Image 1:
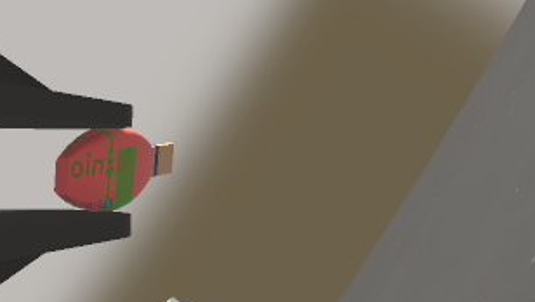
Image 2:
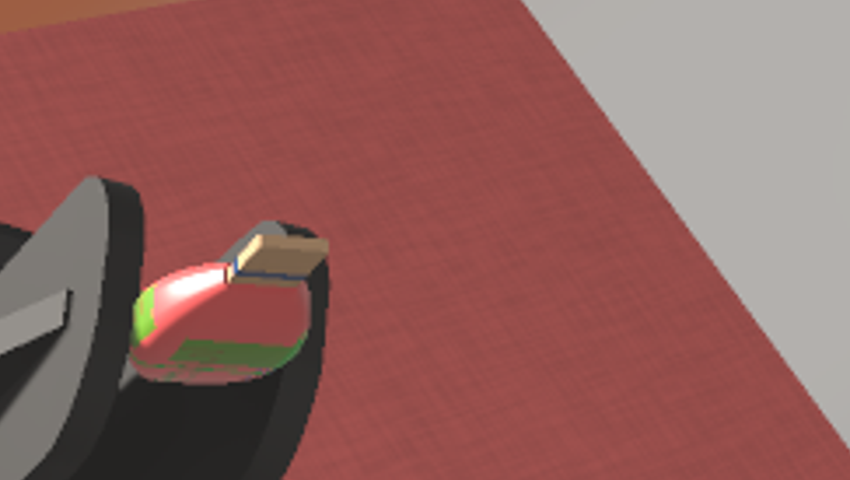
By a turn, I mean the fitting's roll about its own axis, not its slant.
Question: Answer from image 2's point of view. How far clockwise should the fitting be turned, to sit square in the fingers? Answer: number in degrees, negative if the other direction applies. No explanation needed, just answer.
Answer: 7
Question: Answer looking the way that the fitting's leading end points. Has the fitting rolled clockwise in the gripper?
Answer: Yes
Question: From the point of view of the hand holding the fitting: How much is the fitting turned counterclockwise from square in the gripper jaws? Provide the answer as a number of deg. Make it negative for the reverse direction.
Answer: -7
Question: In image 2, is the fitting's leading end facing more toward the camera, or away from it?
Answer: Toward
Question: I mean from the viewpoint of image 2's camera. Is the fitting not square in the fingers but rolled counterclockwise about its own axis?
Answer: Yes
